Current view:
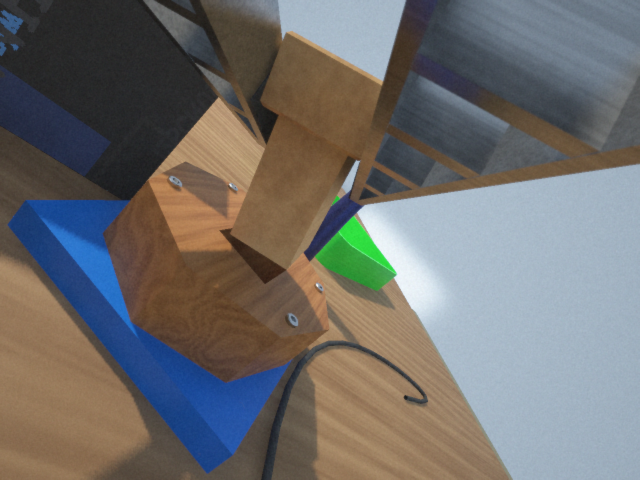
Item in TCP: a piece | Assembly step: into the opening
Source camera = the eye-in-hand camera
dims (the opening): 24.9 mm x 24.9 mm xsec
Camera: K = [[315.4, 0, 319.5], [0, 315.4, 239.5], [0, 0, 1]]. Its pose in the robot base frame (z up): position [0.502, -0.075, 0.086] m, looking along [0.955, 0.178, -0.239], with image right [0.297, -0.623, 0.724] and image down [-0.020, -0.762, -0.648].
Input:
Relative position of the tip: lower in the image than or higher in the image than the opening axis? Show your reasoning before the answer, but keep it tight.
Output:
Tip at (272, 241), opening at (256, 251)
Gap along the axis ≈ 7.4 mm
Pushed straight in, it lands at (259, 253)
Its miss has a component of 3.2 px down in the image
Scale that way ≈ 2.59 px/mm
Offset = 3.2 / 2.59 = 1.2 mm
=> lower

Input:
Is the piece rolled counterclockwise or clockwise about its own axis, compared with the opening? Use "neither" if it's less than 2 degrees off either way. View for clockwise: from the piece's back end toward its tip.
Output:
counterclockwise

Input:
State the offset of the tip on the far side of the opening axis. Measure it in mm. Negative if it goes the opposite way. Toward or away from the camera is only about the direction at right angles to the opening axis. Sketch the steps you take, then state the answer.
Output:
Tip at (272, 241), opening at (256, 251)
Gap along the axis ≈ 7.4 mm
Pushed straight in, it lands at (259, 253)
Its miss has a component of 0.8 px farther from the camera
Scale that way ≈ 1.04 px/mm
Offset = 0.8 / 1.04 = 0.8 mm
=> 0.8

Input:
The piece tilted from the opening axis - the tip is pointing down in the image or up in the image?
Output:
down

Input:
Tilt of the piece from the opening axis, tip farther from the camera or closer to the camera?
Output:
farther

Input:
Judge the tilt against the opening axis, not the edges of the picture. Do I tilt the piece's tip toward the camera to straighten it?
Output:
Yes.

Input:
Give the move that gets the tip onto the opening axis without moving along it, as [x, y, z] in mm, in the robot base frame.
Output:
[-1.1, 0.9, 0.0]

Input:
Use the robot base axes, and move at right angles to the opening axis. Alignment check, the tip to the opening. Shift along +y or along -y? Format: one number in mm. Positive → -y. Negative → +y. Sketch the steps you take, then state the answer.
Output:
Move down in the image ≈ -1.2 mm, along [0.29, -0.96, 0.00]
Move farther from the camera ≈ -0.8 mm, along [0.96, 0.29, 0.00]
y: -1.2 × -0.96 + -0.8 × 0.29 = 0.9 mm
=> -0.9

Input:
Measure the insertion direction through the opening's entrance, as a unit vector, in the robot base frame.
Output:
[0.00, 0.00, -1.00]

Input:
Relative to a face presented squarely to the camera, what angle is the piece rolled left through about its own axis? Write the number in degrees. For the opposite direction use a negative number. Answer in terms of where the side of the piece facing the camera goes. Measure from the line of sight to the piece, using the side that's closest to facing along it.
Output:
14

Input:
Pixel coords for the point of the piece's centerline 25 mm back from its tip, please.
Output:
(299, 184)

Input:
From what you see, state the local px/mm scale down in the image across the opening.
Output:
2.6

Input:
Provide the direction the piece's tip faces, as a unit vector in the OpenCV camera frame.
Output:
[-0.45, 0.79, 0.41]

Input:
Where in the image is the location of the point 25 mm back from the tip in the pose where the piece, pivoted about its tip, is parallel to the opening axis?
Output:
(319, 196)

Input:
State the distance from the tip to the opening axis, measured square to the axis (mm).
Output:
1.4
